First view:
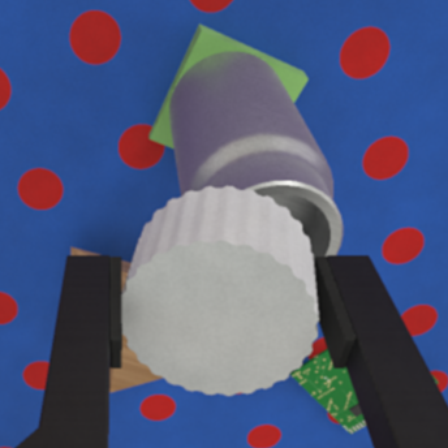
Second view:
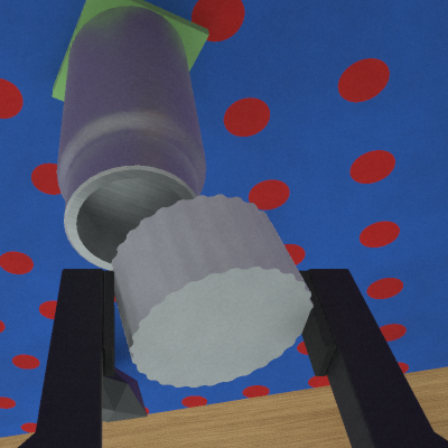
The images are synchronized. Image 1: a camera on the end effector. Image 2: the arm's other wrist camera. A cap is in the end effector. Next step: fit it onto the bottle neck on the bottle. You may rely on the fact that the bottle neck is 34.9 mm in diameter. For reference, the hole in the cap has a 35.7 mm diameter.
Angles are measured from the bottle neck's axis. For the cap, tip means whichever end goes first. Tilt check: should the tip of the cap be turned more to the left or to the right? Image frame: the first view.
left
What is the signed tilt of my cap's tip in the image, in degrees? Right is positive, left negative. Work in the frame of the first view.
10°
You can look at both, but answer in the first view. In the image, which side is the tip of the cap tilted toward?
Right
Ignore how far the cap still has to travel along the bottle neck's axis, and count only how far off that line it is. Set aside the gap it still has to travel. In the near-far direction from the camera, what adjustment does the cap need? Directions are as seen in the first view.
Move it farther from the camera.
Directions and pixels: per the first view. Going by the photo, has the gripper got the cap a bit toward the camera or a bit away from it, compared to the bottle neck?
A bit toward the camera, 6.6 mm.
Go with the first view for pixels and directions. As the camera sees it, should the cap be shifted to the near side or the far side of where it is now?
the far side
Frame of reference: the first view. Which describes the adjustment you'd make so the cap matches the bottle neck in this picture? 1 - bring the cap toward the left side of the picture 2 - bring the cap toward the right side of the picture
2
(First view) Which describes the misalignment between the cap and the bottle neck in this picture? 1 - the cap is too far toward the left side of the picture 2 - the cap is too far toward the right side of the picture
1
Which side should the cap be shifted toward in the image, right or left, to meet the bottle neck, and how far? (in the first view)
Right, 12.7 mm
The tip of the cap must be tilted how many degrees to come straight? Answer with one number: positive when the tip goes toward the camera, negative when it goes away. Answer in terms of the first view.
+5°
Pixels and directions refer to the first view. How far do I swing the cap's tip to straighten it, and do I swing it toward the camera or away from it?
5°, toward the camera
